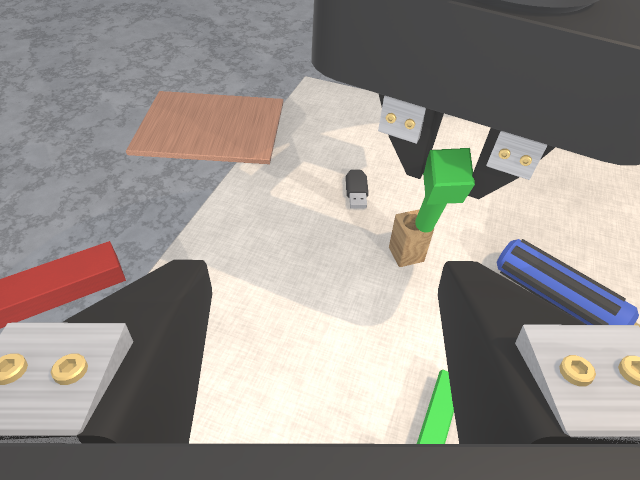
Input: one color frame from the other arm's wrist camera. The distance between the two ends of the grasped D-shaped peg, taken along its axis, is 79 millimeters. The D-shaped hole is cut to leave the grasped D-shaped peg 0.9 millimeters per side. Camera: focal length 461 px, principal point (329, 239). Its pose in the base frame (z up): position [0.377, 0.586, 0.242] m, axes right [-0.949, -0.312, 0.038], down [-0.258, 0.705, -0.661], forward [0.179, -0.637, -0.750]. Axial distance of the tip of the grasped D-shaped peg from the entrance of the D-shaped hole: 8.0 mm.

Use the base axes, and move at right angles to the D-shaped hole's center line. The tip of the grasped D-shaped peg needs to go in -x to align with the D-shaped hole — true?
No

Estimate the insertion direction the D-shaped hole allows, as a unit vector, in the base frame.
[0.00, 0.00, -1.00]

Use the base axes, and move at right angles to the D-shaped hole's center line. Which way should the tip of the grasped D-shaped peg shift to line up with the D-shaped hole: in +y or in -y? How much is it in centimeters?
0.6 cm -y

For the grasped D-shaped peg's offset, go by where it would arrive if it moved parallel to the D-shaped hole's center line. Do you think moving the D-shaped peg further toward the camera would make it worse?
Yes

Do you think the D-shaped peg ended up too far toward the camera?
Yes

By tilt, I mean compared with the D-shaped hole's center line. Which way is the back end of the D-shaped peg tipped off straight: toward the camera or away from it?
The back end is tipped toward the camera.

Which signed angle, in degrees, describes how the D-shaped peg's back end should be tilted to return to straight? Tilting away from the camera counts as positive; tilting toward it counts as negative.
+26°

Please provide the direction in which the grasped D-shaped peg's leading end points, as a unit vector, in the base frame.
[0.05, -0.43, -0.90]

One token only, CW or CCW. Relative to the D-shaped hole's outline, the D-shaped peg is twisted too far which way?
CW

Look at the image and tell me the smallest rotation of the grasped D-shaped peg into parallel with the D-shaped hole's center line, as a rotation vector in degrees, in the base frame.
[26, 3, 0]
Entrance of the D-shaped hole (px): (414, 222)
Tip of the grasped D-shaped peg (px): (425, 222)
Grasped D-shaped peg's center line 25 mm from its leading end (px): (432, 208)
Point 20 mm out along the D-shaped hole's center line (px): (420, 198)
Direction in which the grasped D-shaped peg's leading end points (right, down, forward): [0.05, 0.27, 0.96]
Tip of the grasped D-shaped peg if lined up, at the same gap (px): (416, 212)
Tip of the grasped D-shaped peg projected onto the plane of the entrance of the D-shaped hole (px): (423, 231)
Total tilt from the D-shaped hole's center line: 26°
